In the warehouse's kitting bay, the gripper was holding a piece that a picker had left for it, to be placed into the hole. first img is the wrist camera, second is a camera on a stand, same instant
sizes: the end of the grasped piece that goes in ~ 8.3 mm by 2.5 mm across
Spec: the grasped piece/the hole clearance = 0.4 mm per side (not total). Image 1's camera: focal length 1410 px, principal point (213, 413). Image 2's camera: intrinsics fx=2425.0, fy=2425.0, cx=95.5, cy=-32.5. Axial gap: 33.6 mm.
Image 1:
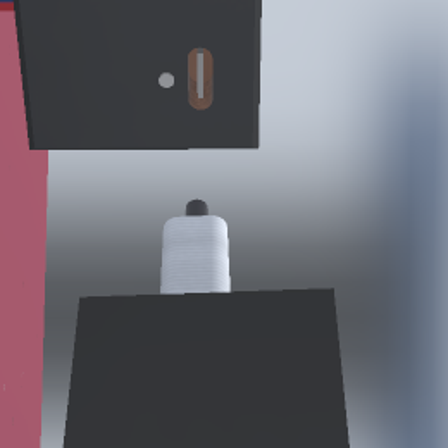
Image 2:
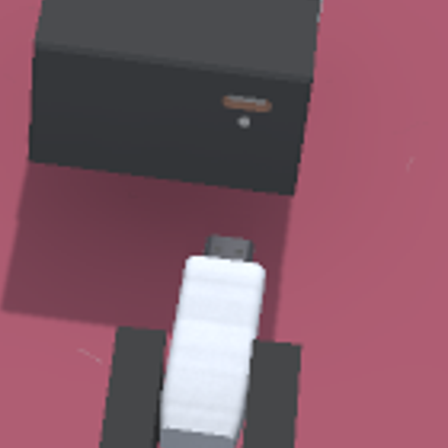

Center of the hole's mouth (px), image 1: (200, 79)
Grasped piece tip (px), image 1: (198, 229)
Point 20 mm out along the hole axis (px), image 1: (199, 163)
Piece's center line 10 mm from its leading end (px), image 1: (197, 281)
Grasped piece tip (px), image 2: (230, 241)
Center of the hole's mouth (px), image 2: (246, 103)
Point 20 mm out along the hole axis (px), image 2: (237, 183)
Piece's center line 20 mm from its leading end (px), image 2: (215, 331)
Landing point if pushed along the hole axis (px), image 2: (246, 103)
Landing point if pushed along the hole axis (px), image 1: (200, 79)
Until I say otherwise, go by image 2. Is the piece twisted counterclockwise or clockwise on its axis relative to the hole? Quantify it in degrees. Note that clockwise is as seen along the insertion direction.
Counterclockwise, 2 degrees
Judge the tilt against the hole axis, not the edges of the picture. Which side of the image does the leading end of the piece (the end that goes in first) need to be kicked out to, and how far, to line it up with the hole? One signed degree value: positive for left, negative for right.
2°
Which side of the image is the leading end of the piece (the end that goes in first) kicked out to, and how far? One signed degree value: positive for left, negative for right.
-2°
